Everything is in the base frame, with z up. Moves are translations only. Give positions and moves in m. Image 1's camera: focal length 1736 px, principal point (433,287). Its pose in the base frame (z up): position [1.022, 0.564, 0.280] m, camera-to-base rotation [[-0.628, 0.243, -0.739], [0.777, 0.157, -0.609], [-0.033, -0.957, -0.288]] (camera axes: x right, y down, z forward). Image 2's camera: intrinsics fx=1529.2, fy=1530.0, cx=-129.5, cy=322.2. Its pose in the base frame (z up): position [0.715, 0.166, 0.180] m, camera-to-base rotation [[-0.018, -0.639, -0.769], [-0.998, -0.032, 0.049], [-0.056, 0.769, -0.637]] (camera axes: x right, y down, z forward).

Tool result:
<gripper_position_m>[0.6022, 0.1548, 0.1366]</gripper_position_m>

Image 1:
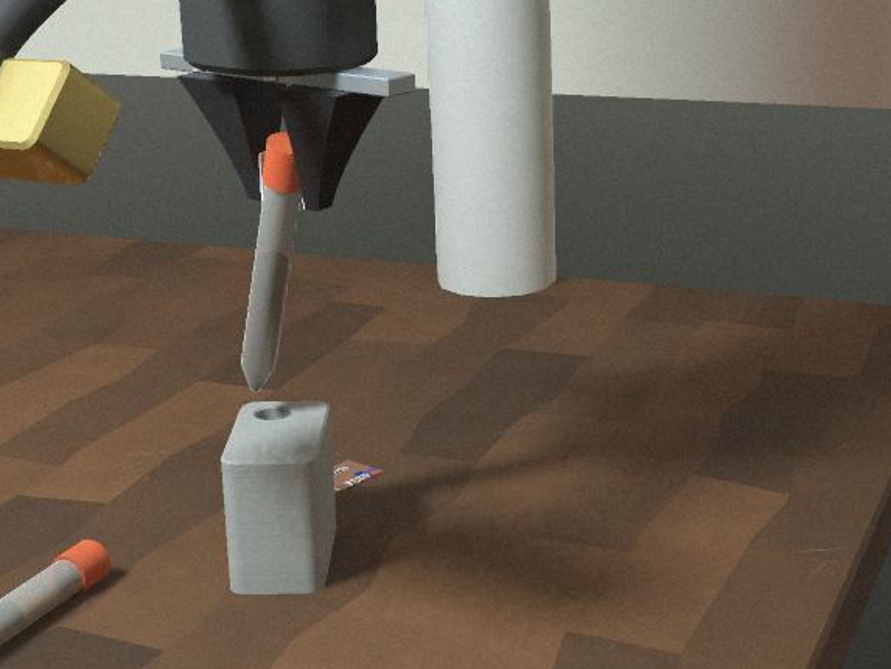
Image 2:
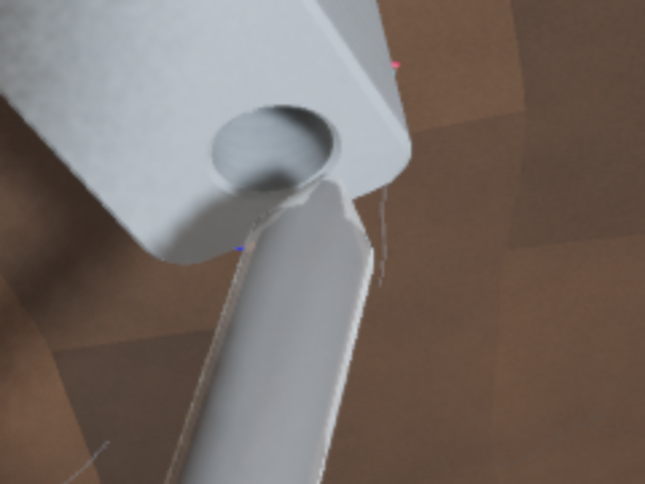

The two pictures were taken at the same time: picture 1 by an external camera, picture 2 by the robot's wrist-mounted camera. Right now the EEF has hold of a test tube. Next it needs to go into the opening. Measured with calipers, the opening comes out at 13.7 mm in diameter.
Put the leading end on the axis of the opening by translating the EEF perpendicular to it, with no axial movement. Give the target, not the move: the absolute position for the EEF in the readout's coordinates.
[0.5975, 0.1589, 0.1366]
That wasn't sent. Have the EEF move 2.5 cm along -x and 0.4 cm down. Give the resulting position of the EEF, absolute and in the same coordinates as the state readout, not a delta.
[0.5772, 0.1548, 0.1326]
